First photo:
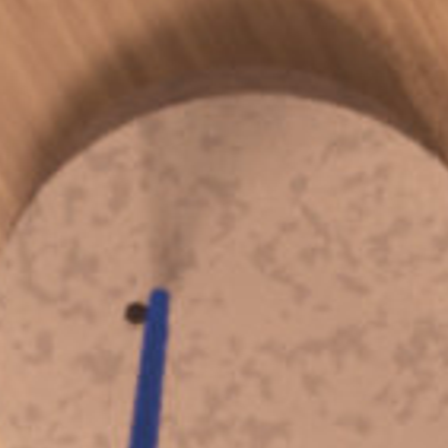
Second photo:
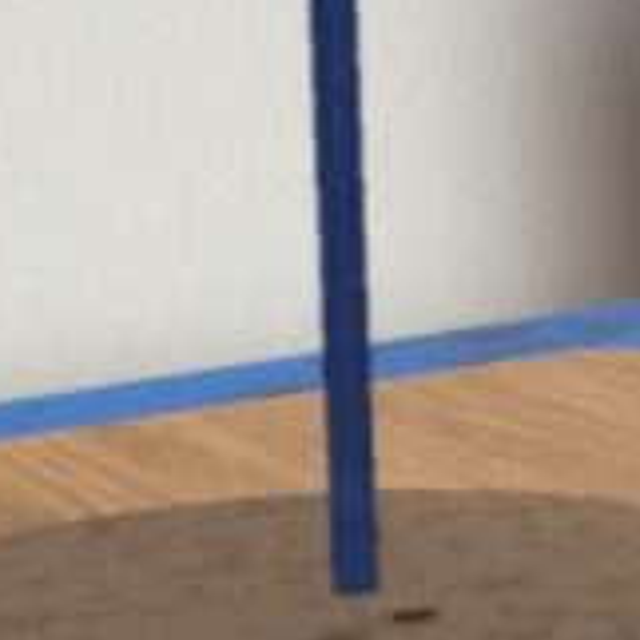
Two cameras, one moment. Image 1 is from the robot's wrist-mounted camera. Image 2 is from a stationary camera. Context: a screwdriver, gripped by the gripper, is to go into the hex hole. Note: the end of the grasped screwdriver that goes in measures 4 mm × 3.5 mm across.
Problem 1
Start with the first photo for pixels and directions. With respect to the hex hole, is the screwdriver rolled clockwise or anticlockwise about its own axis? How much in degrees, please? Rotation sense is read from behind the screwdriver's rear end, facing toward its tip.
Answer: Unclear from this view: probably between 28 degrees clockwise and 7 degrees anticlockwise. I'd look again from closer, or from another side.
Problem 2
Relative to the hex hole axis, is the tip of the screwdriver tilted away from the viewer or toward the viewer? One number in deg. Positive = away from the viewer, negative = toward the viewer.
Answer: -6
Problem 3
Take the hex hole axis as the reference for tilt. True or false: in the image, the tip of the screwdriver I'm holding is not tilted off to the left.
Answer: True
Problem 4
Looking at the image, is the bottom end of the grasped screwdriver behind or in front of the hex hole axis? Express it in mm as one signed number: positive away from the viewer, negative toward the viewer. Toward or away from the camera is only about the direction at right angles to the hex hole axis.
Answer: -5
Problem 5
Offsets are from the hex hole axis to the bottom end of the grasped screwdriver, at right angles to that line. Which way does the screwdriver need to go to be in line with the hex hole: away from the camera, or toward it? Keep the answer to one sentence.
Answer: It needs to go away from the camera.
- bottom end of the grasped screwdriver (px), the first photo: (159, 296)
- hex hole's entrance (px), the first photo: (136, 313)
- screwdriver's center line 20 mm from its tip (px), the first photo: (153, 356)
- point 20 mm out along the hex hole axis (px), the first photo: (132, 361)
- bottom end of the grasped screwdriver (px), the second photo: (355, 592)
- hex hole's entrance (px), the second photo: (414, 616)
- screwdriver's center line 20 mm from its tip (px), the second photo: (346, 349)
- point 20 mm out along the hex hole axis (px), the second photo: (393, 381)
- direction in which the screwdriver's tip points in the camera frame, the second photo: [0.05, 0.97, 0.26]
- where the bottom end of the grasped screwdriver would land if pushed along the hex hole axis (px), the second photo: (359, 632)
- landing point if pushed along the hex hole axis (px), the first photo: (160, 289)
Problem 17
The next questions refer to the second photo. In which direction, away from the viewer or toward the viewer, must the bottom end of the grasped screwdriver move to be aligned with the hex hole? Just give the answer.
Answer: away
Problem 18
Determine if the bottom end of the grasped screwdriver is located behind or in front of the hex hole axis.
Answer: in front
